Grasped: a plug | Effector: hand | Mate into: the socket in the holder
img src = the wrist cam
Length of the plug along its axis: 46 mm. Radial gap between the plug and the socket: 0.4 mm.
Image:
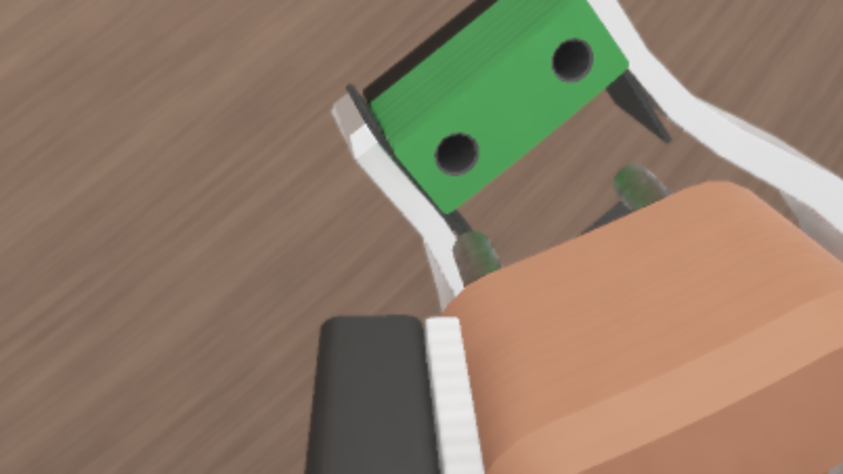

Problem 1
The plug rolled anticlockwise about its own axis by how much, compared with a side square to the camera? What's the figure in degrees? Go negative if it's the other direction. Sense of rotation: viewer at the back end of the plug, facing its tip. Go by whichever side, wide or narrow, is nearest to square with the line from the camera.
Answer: -13

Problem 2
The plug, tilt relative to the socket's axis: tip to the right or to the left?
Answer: right

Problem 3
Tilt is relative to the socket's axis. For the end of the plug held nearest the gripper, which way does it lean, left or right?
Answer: left

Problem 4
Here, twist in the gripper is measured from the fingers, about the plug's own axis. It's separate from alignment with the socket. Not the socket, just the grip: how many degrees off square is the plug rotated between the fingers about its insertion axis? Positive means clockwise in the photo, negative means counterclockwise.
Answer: -22°

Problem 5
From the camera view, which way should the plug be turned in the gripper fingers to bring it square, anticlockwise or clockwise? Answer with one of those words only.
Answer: clockwise

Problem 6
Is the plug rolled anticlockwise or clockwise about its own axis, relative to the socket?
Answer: clockwise

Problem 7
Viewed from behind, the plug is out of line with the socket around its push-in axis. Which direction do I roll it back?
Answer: Counterclockwise

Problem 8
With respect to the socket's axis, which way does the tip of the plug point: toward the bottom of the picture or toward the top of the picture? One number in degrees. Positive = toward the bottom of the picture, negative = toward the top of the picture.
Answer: +1

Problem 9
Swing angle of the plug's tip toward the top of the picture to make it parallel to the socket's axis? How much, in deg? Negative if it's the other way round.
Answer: +1

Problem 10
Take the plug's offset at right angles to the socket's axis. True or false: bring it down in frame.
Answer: False

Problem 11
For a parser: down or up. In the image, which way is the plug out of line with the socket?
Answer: down

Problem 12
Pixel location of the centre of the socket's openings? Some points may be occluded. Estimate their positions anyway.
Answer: (515, 107)

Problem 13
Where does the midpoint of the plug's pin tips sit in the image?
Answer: (551, 214)

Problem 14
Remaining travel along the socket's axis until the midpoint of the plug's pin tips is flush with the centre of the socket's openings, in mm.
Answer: 18.9 mm

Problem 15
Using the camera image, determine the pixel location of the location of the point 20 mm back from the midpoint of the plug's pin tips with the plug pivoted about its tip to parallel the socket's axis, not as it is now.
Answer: (624, 298)

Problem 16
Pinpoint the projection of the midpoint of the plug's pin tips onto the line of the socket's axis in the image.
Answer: (568, 156)

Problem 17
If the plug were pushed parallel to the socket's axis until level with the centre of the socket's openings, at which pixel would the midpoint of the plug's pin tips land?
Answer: (502, 157)
